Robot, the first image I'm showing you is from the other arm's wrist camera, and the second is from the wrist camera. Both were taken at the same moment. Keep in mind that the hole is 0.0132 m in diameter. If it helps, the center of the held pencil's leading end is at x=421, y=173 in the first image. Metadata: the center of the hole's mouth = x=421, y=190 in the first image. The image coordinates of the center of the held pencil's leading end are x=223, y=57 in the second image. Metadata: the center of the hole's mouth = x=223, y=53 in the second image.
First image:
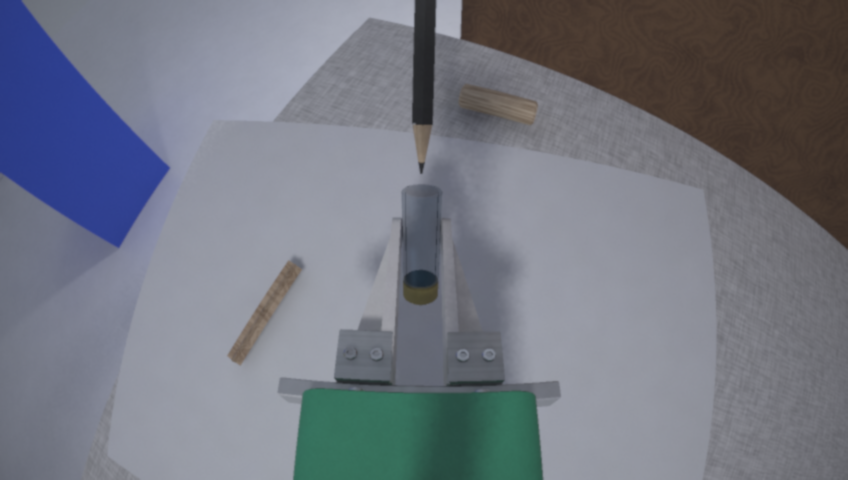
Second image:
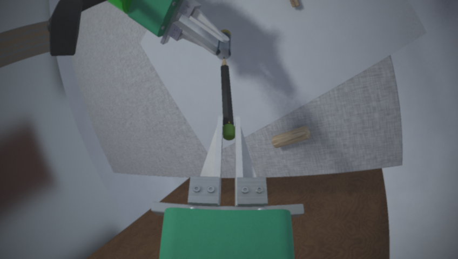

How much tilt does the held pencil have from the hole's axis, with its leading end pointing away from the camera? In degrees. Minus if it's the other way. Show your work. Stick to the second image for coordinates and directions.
Leading end at x=223, y=57
50 mm back along its center line: x=226, y=88
If it were straight, that would be at x=222, y=86
The difference has a component of 2.0 px farther from the camera
At about 0.87 px/mm, that's 2.0 / 0.87 = 2.3 mm
Its rear end leans asin(2.3 / 50) = 3° that way, so its leading end points closer to the camera
Final answer: -3

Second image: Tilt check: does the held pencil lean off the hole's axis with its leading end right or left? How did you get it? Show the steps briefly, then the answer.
Leading end at x=223, y=57
50 mm back along its center line: x=226, y=88
If it were straight, that would be at x=222, y=86
The difference has a component of 4.0 px right
At about 1.14 px/mm, that's 4.0 / 1.14 = 3.5 mm
Its rear end leans asin(3.5 / 50) = 4° that way, so its leading end points left
Final answer: Left
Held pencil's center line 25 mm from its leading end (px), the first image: x=422, y=110
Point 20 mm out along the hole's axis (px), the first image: x=422, y=141
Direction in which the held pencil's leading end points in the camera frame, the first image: [-0.02, 0.91, 0.41]
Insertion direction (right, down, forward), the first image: [-0.02, 0.88, 0.48]
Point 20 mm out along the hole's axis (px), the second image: x=222, y=63
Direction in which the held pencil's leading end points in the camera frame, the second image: [-0.05, -0.82, 0.58]
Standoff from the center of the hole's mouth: 6.8 mm
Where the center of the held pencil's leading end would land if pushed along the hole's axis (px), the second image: x=224, y=53
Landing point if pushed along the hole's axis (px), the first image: x=421, y=190
